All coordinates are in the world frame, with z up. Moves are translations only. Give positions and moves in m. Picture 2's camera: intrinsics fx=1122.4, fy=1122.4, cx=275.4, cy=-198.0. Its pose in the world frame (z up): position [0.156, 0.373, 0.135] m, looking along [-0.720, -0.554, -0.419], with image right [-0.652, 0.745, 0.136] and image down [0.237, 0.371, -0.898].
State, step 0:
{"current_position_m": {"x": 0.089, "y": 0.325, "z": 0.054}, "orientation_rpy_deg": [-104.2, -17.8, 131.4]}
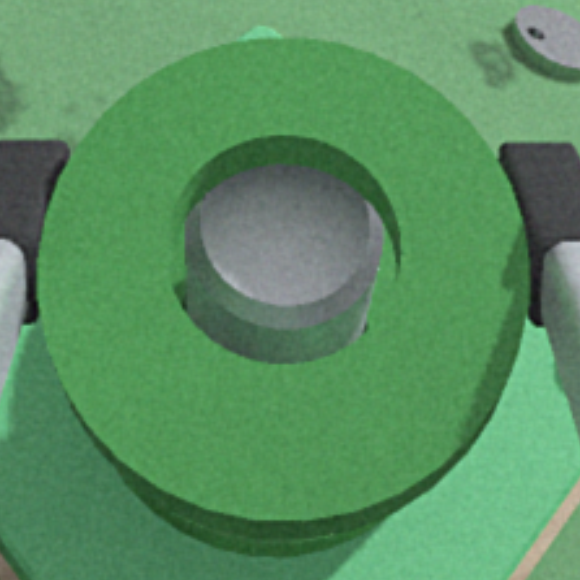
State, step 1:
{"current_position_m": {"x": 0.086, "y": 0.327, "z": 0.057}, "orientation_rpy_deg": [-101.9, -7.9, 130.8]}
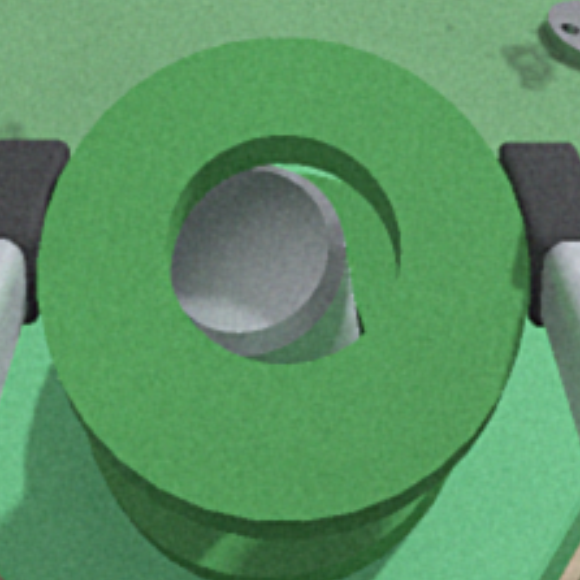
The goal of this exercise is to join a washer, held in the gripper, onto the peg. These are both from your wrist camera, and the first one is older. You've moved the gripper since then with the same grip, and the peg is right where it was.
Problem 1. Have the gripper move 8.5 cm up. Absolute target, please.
{"x": 0.086, "y": 0.327, "z": 0.142}
